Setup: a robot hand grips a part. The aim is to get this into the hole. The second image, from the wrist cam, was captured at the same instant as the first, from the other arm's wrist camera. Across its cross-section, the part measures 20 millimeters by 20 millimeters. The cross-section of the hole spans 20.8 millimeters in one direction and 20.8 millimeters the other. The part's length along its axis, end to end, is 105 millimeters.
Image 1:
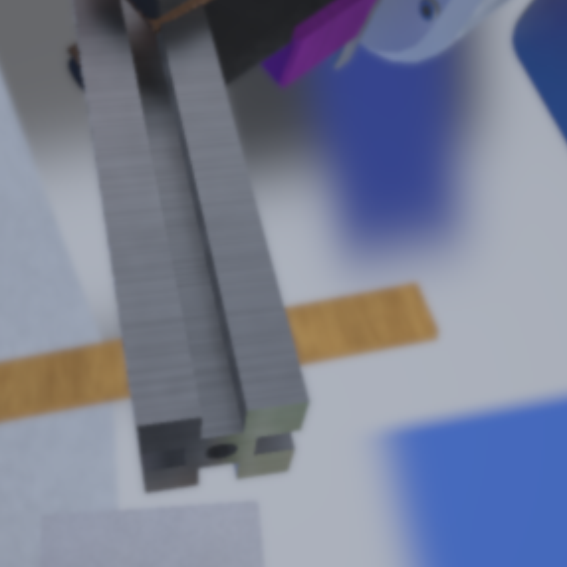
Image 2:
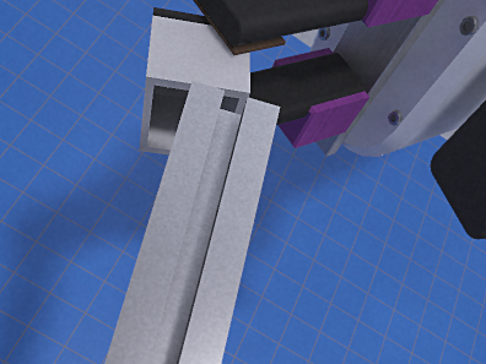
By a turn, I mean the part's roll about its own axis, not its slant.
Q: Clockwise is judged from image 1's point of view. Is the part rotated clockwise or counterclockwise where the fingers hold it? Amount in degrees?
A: 6 degrees counterclockwise

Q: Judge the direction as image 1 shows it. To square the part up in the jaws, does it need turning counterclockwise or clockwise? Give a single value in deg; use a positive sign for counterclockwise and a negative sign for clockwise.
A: -6

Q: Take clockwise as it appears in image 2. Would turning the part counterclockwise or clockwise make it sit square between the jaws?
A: counterclockwise

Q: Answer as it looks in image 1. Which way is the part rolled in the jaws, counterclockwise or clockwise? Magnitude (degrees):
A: 6 degrees counterclockwise

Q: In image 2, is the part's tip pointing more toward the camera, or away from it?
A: away
